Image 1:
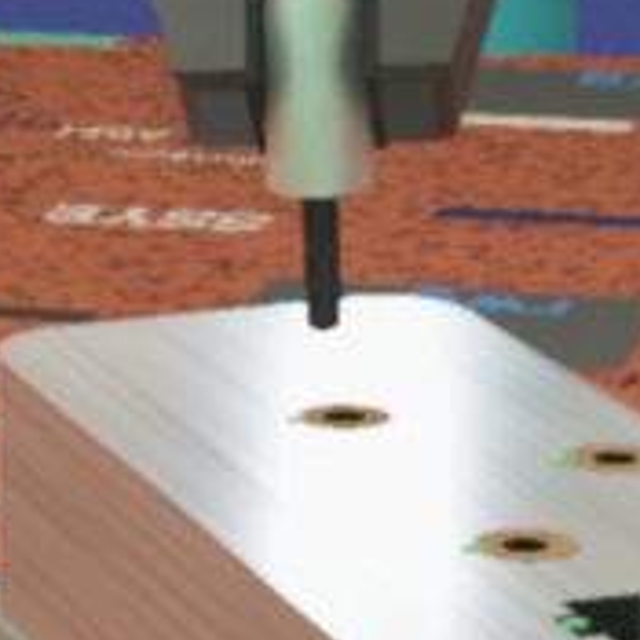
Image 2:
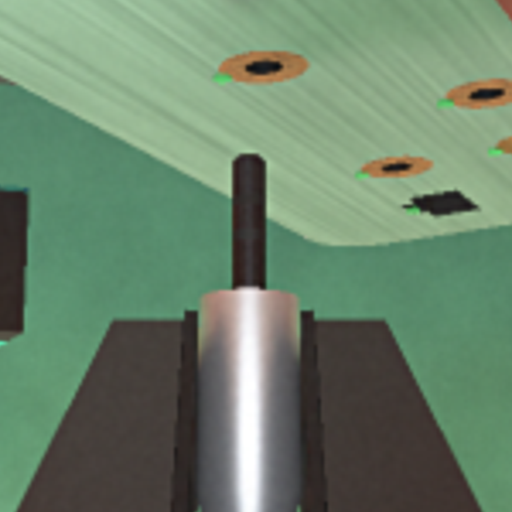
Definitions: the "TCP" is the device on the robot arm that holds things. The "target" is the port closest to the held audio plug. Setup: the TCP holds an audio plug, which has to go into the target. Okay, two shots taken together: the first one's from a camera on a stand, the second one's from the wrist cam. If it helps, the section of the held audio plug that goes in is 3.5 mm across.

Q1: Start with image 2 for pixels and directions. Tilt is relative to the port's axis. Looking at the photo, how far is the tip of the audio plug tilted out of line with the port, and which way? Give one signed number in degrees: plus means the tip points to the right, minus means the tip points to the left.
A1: 2.7°
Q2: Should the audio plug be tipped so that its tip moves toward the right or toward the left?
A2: Its tip should move toward the left.
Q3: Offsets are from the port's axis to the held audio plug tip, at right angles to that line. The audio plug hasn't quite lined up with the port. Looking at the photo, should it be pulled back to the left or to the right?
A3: It should be pulled back to the right.
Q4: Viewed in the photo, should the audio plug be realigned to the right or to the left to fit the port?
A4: Right
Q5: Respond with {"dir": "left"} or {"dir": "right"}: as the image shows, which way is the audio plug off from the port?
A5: {"dir": "left"}
